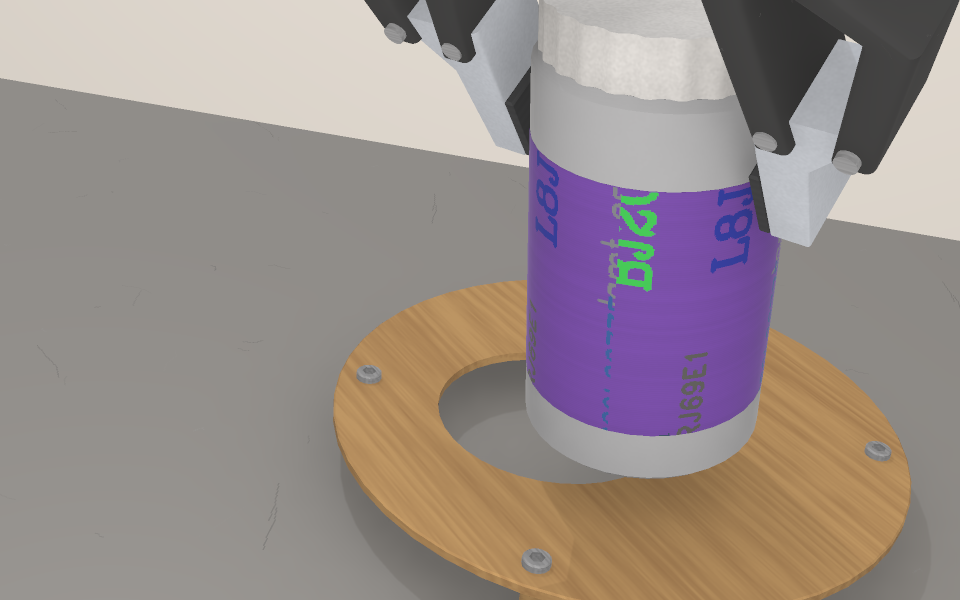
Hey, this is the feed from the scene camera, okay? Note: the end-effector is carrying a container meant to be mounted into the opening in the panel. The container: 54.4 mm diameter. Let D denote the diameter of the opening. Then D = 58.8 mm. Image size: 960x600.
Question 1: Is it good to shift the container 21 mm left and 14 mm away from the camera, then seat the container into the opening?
No. Swing the container's back end 5.5 deg right and 5.1 deg away from the camera, pivoting on its leading end. Then make that move, and push it straight in.
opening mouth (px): (553,413)
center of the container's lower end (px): (639,409)
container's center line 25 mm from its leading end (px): (646,321)
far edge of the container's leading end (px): (646,349)
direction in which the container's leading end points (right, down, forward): [0.01, 0.84, 0.54]
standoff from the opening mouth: 15 mm
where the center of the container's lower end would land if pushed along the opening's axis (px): (630,459)
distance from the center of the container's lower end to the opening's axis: 25 mm
